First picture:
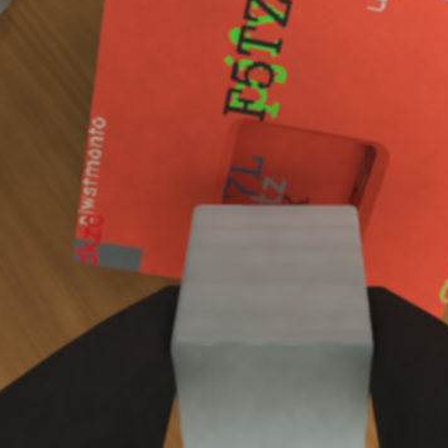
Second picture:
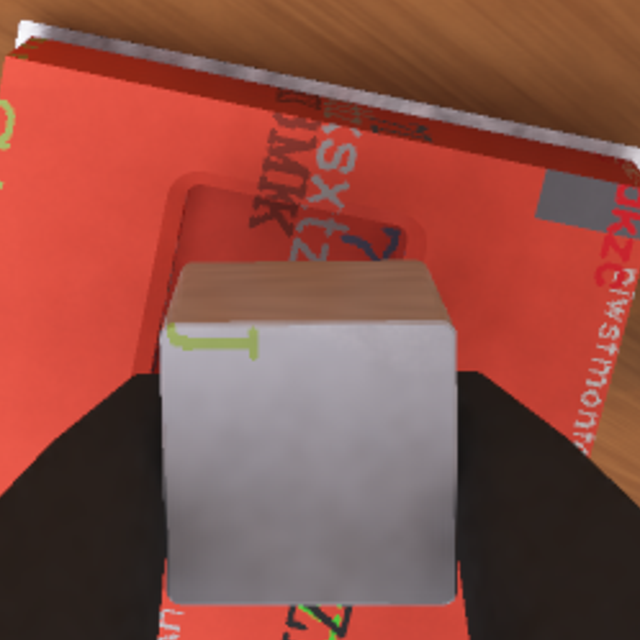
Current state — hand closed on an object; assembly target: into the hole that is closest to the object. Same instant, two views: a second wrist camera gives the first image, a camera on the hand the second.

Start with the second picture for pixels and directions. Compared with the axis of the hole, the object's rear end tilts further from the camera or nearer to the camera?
nearer

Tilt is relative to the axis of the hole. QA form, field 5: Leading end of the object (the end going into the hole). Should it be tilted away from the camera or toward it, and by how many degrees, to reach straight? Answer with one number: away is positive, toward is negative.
-5.3°

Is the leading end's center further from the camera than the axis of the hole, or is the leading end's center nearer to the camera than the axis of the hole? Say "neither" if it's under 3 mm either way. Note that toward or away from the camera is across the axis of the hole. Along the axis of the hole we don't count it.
neither

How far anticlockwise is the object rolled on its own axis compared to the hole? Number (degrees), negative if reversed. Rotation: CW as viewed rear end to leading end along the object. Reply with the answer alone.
12.8
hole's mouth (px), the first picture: [294, 198]
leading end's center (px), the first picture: [276, 263]
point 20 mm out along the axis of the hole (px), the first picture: [297, 274]
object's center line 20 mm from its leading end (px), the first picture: [273, 374]
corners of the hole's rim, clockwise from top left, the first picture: [239, 126], [380, 152], [344, 263], [213, 241]
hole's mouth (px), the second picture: [276, 315]
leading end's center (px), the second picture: [305, 381]
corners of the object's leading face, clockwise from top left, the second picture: [180, 261], [428, 259], [430, 499], [185, 500]
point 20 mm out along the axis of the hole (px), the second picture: [270, 382]
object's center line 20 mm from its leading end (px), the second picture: [308, 446]
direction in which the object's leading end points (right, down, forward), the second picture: [0.05, -0.10, 0.99]
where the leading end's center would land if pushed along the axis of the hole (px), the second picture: [306, 320]
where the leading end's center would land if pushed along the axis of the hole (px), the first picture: [275, 195]
